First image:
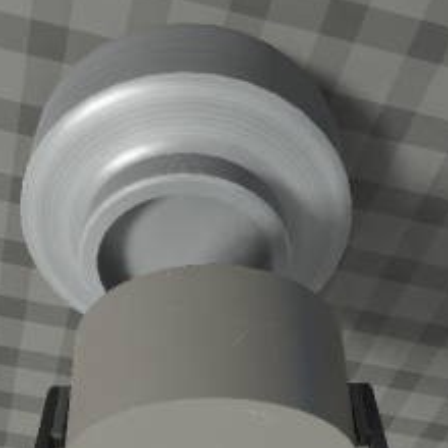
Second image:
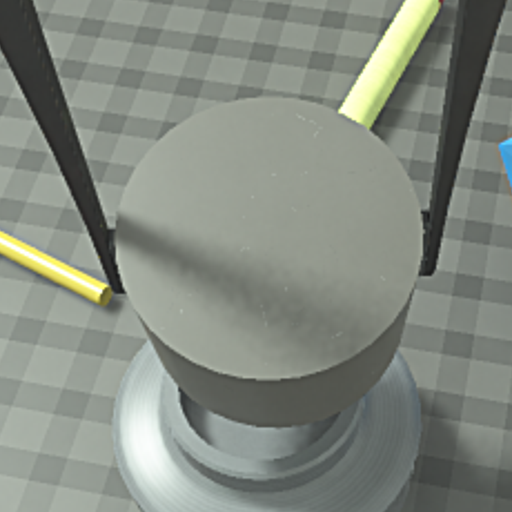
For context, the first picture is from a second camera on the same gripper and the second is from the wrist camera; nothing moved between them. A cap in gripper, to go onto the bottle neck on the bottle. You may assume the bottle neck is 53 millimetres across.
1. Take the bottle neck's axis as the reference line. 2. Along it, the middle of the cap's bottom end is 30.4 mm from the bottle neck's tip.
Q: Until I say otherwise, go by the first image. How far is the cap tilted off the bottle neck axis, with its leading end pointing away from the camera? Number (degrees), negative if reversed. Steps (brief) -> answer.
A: Leading end at (208, 348)
20 mm back along its center line: (209, 429)
If it were straight, that would be at (209, 418)
The difference has a component of 11.8 px away from the camera
At about 3.16 px/mm, that's 11.8 / 3.16 = 3.7 mm
Its tail end leans asin(3.7 / 20) = 11° that way, so its leading end points toward the camera
Final answer: -11

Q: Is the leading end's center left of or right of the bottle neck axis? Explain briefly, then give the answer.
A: Leading end at (208, 348), bottle neck at (185, 267)
Gap along the axis ≈ 30.4 mm
Pushed straight on, it lands at (207, 261)
Its miss has a component of 22.3 px right
Scale that way ≈ 4.07 px/mm
Offset = 22.3 / 4.07 = 5.5 mm
Final answer: Right
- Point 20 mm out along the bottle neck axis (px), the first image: (184, 323)
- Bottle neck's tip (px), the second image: (262, 384)
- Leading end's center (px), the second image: (276, 304)
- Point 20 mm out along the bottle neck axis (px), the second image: (256, 339)
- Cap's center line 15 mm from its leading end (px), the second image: (273, 271)
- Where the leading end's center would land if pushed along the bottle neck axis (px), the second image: (283, 376)

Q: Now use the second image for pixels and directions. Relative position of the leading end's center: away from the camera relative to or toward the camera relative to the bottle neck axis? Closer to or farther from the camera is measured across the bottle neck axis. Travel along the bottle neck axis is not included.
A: Away

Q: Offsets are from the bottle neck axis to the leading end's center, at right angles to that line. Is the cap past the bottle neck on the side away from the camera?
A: Yes
